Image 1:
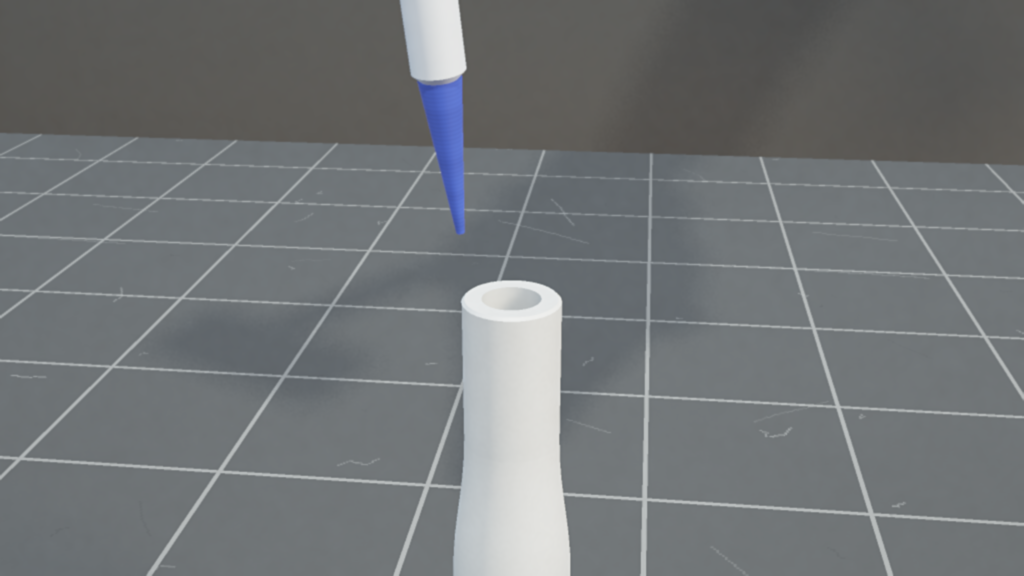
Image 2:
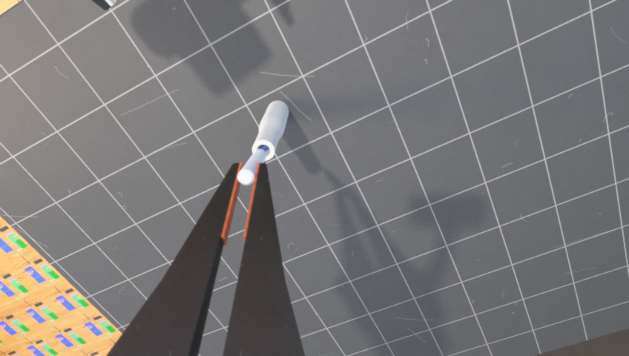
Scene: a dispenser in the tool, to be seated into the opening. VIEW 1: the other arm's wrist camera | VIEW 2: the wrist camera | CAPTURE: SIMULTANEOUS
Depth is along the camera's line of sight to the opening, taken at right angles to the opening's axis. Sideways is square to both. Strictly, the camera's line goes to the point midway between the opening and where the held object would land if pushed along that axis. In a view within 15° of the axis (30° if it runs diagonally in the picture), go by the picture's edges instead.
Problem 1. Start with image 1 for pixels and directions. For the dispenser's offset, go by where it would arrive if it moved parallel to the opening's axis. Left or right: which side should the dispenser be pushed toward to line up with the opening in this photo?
right
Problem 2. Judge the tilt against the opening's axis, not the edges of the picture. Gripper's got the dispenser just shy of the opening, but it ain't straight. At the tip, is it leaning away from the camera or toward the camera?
Away
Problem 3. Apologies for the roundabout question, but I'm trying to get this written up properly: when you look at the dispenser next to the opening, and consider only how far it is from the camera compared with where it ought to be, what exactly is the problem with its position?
It's too close to the camera
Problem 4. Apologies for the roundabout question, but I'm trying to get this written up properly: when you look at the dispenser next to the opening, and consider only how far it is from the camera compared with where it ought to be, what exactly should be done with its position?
Move it farther from the camera
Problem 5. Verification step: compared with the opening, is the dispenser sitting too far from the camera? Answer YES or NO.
NO
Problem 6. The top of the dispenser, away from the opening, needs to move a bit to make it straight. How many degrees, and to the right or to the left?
6° to the right
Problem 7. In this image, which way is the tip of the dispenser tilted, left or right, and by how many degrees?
Right, 6 degrees
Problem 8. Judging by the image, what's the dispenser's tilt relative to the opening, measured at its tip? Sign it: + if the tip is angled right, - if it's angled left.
6°
